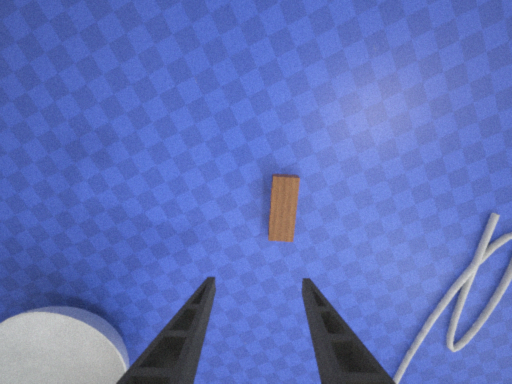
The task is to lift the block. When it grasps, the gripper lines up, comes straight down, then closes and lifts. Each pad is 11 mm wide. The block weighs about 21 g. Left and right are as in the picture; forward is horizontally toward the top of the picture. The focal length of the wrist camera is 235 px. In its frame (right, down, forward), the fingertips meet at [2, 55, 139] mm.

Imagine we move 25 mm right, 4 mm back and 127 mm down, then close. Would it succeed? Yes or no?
Yes

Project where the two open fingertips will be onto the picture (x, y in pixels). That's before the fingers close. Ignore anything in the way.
[259, 214] and [305, 215]

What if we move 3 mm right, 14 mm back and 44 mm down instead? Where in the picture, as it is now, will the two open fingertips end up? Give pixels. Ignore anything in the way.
[230, 263] and [295, 264]

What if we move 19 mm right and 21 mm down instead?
[249, 264] and [324, 266]

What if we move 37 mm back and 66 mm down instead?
[230, 272] and [287, 273]

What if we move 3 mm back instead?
[215, 288] and [301, 289]
